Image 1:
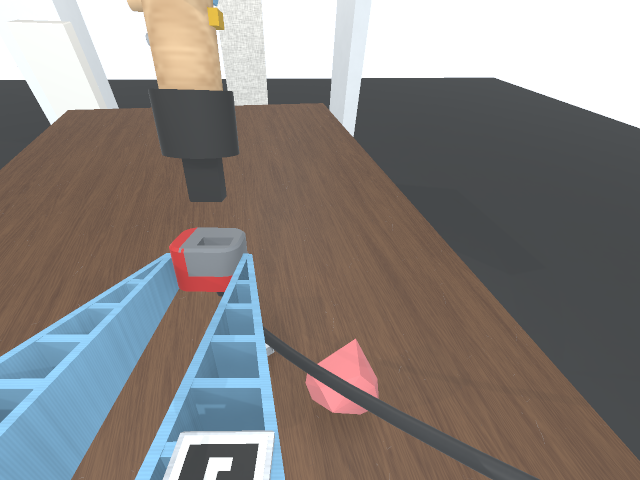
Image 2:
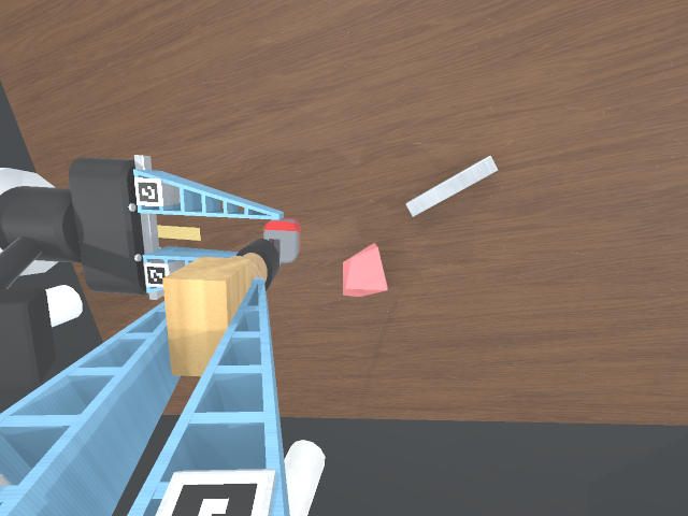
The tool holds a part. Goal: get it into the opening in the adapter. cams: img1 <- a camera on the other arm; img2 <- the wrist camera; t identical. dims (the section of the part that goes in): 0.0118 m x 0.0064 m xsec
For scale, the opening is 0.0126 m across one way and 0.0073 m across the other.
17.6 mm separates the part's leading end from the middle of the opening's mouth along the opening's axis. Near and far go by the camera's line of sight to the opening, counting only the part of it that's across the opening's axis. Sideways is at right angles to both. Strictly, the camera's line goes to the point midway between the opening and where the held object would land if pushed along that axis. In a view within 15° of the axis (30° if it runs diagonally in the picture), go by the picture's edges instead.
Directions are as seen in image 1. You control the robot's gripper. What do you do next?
It's lined up and straight, so guide it straight in.
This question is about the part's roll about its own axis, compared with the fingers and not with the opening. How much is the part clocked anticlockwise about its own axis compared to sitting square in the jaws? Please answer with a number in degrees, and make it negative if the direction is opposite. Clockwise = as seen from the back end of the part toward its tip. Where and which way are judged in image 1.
-3.4
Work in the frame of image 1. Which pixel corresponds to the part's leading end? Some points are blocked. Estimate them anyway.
(208, 199)
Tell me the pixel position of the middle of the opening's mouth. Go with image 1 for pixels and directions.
(215, 241)
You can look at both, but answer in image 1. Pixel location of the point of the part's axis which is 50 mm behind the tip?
(183, 38)
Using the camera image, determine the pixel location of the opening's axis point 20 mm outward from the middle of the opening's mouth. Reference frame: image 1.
(208, 193)
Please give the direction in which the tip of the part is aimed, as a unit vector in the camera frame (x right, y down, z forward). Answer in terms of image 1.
[-0.02, 0.90, 0.45]
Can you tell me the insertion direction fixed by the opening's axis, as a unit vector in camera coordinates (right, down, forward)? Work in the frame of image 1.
[-0.02, 0.90, 0.45]
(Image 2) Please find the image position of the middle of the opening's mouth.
(274, 248)
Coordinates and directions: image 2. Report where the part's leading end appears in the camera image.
(268, 254)
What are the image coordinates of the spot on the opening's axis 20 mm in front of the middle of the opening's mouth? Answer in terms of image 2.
(267, 255)
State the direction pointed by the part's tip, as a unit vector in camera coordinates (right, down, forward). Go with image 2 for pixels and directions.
[-0.02, -0.25, 0.97]
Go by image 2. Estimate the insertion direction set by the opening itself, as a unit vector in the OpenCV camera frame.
[-0.02, -0.25, 0.97]
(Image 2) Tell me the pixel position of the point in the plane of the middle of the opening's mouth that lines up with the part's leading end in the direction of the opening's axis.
(274, 248)
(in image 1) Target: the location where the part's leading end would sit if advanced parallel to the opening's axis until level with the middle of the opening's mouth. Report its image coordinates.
(215, 241)
